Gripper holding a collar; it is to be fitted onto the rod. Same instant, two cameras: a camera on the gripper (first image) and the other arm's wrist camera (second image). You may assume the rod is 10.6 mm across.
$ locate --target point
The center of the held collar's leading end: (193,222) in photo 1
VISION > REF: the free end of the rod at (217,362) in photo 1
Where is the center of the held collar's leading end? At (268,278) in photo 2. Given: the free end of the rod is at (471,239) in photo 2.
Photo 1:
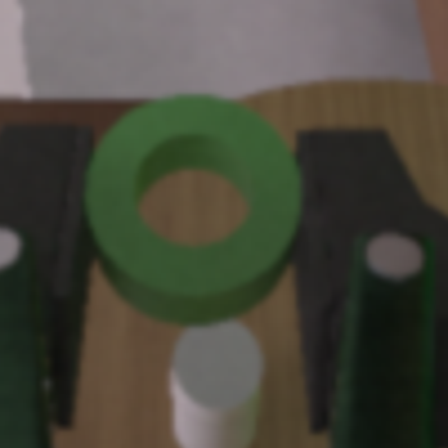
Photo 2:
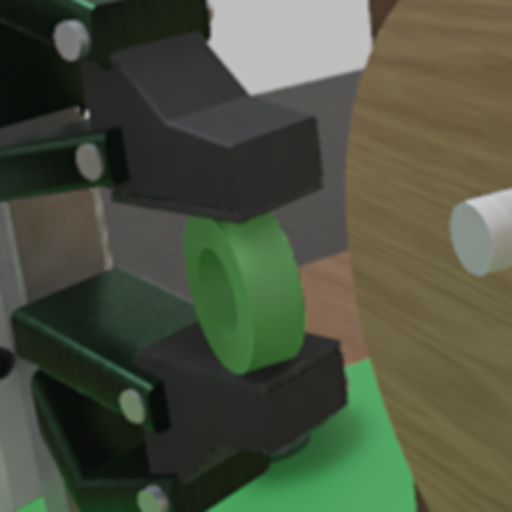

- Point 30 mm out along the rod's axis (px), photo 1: (223,242)
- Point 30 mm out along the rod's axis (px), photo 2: (279,294)
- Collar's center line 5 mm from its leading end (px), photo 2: (232,288)
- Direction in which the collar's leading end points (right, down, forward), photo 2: [0.85, -0.24, 0.47]
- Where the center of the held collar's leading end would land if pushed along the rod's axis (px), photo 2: (474,220)
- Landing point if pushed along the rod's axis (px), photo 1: (192,351)

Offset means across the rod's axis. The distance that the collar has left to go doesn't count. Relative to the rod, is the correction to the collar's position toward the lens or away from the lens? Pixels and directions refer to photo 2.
Away from the lens

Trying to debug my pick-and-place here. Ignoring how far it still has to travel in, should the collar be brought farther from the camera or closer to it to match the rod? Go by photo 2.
Farther

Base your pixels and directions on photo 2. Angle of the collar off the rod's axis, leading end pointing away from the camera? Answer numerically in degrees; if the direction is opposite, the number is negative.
0

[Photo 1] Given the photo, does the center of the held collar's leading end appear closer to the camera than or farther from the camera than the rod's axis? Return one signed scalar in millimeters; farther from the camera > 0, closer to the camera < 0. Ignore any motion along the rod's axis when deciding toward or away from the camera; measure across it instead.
1.2

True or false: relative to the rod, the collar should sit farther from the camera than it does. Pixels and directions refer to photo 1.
False
